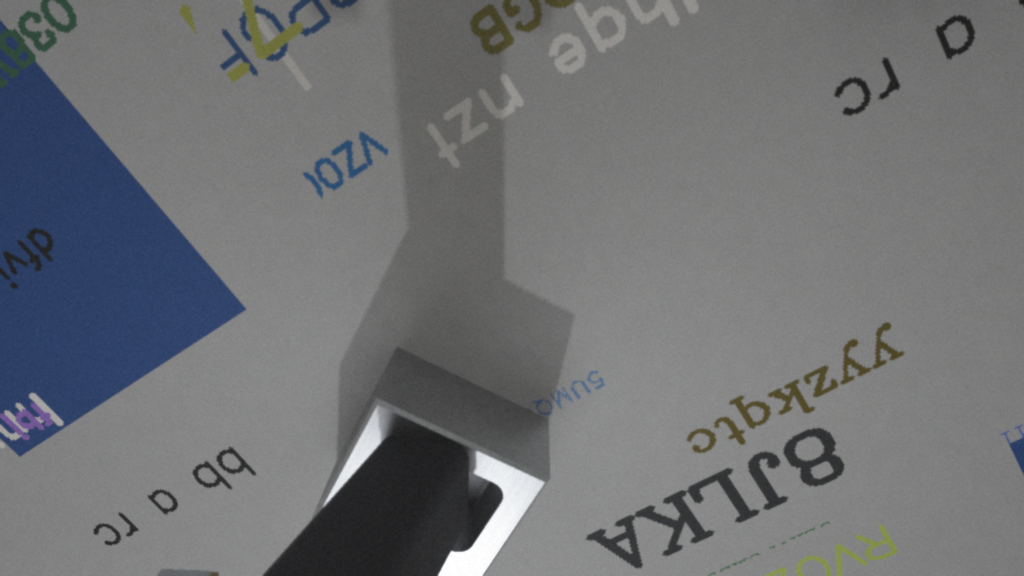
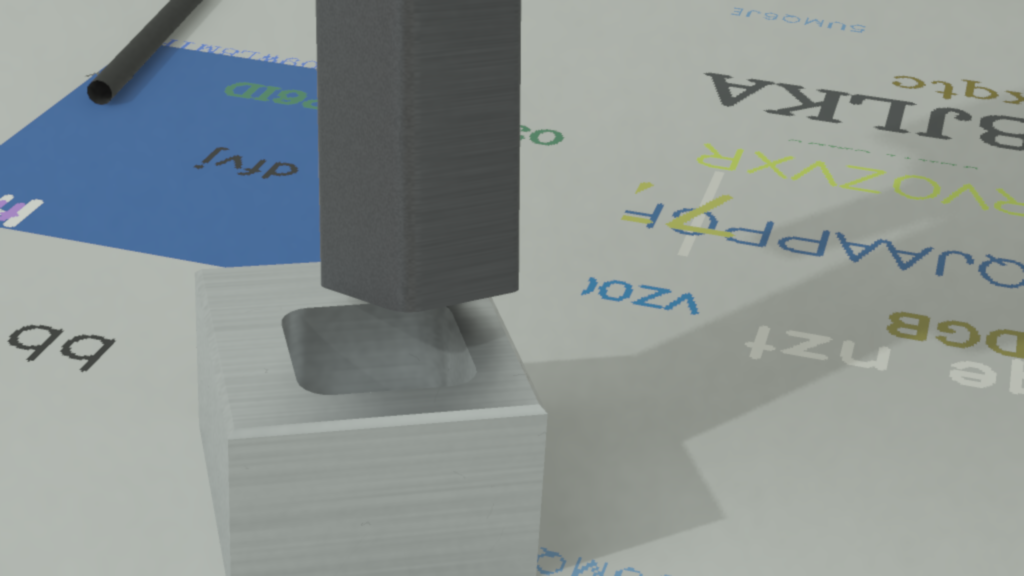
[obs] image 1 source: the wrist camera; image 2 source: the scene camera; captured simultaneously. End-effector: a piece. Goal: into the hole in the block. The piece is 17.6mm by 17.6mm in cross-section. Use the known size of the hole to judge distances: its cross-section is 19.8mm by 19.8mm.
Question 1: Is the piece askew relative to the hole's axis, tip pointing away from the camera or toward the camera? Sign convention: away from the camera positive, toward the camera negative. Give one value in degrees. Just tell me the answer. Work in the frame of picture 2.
-14
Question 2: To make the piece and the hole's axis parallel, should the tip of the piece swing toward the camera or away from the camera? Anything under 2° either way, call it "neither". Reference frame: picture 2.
Away
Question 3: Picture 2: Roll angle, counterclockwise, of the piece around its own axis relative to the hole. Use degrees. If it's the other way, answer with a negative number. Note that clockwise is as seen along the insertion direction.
26
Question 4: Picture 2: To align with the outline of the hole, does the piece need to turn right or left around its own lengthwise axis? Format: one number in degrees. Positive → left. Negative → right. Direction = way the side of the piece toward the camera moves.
26
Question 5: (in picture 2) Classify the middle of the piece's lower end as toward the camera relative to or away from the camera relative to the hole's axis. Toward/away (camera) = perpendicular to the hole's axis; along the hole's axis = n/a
Away
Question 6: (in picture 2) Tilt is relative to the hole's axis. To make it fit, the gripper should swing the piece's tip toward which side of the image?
Left
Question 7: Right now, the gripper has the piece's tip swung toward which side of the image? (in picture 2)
Right
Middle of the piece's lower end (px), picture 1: (424, 482)
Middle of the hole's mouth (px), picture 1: (443, 505)
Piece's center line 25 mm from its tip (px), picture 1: (369, 561)
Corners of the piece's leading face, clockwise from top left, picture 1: (381, 433), (469, 447), (467, 530), (382, 514)
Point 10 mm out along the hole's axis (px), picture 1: (436, 540)
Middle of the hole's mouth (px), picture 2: (377, 345)
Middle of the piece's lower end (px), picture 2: (419, 286)
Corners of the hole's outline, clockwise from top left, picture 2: (277, 309), (445, 298), (482, 383), (301, 397)
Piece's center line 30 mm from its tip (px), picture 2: (418, 24)
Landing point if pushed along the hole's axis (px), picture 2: (418, 314)
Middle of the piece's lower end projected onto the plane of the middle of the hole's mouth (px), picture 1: (427, 470)
